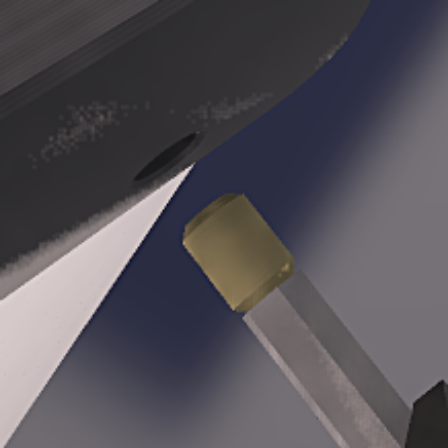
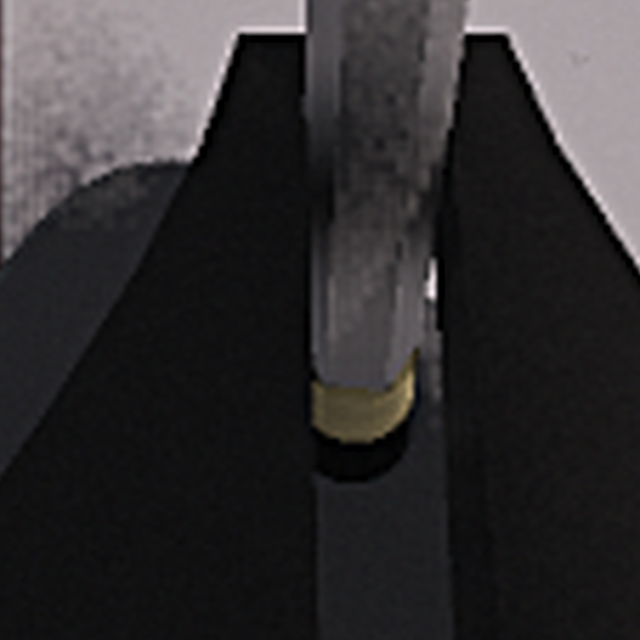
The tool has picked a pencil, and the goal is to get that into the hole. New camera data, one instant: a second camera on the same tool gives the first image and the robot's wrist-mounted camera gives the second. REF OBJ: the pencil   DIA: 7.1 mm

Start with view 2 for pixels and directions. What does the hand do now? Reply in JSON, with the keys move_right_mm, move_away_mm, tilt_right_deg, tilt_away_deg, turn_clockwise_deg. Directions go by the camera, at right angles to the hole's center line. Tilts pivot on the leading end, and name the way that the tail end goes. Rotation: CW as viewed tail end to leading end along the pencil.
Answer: {"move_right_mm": 0.0, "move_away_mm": 0.0, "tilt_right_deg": 0, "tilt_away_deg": 0, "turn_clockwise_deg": 0}
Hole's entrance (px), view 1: [168, 159]
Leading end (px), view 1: [207, 210]
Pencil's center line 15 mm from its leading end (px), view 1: [307, 340]
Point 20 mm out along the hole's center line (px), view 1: [299, 329]
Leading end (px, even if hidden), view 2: [354, 389]
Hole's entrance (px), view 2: [351, 420]
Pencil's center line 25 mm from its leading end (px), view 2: [367, 237]
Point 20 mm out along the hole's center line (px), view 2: [360, 311]
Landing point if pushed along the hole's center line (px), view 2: [352, 420]
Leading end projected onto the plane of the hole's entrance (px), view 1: [168, 159]
